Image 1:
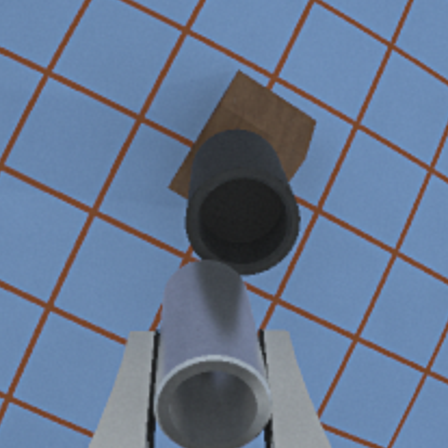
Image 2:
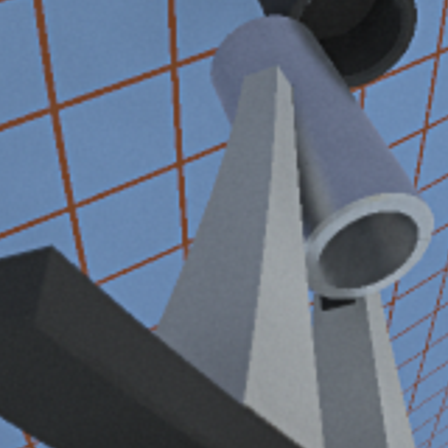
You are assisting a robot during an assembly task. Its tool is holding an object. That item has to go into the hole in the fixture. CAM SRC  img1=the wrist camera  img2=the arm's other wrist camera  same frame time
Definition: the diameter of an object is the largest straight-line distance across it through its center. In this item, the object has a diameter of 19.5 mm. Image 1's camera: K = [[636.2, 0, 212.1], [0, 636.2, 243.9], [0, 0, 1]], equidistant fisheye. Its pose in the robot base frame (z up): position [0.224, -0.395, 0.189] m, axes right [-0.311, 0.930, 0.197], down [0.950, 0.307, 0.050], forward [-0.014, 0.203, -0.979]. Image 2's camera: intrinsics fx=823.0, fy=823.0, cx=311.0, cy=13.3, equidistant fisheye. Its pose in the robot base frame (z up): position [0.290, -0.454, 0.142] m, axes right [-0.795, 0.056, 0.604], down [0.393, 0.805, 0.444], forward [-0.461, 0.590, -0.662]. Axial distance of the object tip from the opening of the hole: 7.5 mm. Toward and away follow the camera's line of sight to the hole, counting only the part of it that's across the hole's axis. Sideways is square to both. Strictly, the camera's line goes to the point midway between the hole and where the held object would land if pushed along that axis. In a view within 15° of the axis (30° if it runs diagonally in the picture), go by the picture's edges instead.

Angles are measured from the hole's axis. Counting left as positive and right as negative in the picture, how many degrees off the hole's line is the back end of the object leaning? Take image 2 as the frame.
-3.6°
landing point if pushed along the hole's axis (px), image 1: [205, 286]
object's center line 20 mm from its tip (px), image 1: [208, 339]
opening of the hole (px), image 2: [351, 31]
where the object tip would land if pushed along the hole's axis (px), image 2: [255, 42]
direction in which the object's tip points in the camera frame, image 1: [-0.04, -0.31, 0.95]
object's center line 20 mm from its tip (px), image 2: [303, 134]
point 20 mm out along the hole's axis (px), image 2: [388, 93]
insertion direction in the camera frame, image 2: [-0.27, -0.49, 0.83]

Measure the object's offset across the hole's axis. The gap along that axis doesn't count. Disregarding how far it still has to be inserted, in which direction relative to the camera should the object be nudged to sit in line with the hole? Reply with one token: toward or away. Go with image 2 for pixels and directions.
away

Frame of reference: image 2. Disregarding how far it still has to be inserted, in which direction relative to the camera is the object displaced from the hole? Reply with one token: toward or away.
toward

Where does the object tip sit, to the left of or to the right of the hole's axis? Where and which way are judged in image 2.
left

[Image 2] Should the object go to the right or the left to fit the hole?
It should go to the right.
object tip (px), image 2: [265, 64]
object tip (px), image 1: [205, 300]
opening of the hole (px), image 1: [243, 223]

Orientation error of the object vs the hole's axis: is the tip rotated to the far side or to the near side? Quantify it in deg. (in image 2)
2.0° to the near side

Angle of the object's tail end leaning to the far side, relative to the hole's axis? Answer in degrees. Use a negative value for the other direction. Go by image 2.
+2.0
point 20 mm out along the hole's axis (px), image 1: [247, 256]

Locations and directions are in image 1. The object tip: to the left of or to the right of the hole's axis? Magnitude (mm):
9.3 mm left
